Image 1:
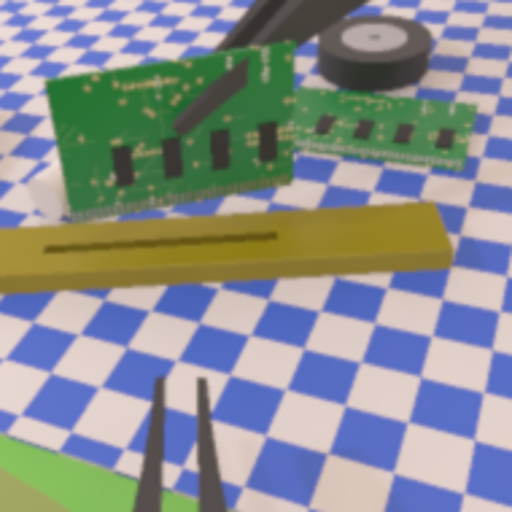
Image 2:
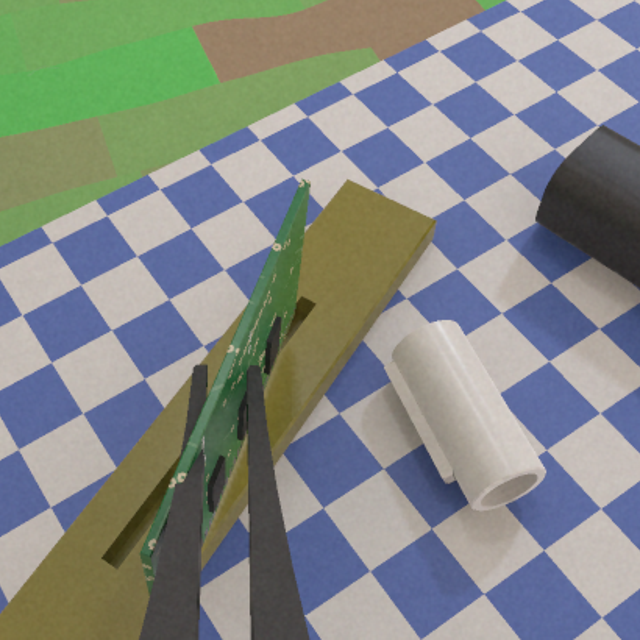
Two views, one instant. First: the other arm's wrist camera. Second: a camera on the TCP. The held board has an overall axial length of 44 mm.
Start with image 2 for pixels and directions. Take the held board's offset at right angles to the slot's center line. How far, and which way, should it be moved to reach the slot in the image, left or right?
2 mm left

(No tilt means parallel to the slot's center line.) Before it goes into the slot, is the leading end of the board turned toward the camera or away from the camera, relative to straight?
away

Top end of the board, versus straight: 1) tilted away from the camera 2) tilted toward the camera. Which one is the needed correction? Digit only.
1

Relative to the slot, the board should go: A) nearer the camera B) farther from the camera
B

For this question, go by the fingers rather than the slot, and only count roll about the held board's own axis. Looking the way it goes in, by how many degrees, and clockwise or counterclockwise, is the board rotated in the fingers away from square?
It's rotated 20.4° clockwise away from square.

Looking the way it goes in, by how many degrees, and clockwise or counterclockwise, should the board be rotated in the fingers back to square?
It should be rotated 20.4° counterclockwise back to square.

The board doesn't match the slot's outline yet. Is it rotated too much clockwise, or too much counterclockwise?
It's rotated too much counterclockwise.

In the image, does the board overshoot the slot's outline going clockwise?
No.

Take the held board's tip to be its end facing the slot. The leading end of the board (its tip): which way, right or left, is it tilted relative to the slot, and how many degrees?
Left, 2.1°
